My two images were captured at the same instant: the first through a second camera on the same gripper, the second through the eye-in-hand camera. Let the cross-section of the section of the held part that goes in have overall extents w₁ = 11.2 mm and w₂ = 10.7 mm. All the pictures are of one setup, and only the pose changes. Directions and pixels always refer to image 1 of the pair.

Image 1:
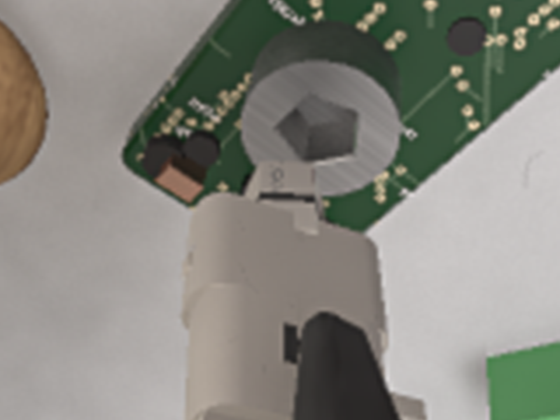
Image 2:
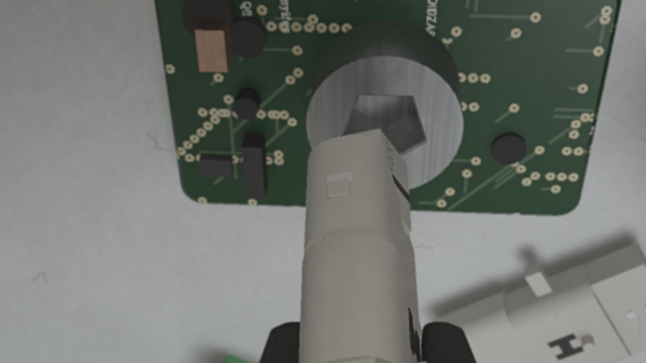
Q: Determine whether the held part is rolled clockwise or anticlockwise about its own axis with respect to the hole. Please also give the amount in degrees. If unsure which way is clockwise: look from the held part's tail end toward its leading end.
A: 14° anticlockwise
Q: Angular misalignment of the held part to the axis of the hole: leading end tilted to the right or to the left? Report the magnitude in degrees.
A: 7° left
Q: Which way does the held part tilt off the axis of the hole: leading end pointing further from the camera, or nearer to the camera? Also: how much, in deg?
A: 0°
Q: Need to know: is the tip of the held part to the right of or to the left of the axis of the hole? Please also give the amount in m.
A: 0.0037 m left
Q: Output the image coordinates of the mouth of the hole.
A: (319, 132)
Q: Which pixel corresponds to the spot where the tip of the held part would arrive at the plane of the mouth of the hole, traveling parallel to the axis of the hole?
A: (293, 133)

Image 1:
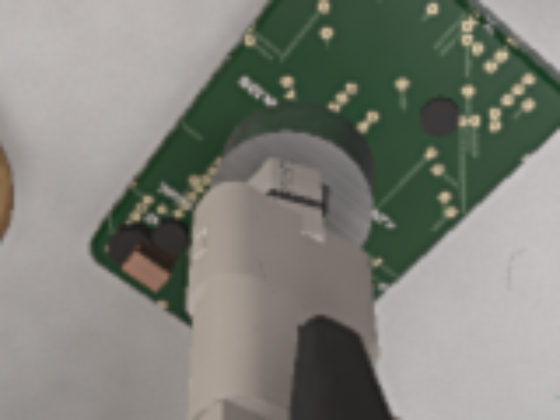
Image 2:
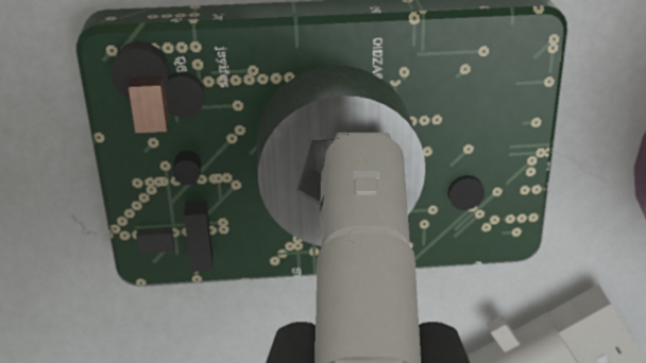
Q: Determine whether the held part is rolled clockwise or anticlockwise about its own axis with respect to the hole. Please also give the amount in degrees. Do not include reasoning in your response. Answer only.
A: 0°
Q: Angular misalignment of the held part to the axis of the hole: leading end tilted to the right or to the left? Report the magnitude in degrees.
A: 10° left
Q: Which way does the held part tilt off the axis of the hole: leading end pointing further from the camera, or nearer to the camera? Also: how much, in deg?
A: 11° nearer
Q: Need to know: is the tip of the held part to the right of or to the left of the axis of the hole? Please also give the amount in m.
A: 0.0015 m left
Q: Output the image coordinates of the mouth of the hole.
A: (289, 209)
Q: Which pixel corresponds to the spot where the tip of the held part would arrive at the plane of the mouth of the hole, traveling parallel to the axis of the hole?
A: (284, 183)

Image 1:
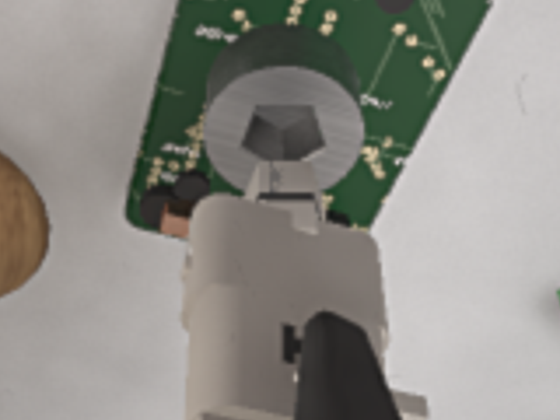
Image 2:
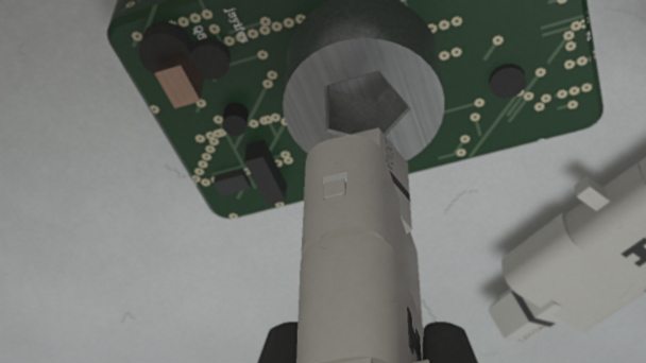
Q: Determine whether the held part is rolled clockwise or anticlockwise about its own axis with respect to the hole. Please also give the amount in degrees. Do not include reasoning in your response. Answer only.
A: 2° clockwise
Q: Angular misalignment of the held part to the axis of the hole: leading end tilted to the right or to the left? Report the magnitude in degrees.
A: 0°
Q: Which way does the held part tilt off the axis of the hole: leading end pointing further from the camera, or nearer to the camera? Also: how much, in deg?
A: 0°
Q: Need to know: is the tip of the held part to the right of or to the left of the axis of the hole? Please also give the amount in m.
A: 0.0001 m left
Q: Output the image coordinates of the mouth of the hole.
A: (283, 137)
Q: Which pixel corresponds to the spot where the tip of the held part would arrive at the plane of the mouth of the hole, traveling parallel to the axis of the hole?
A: (282, 137)
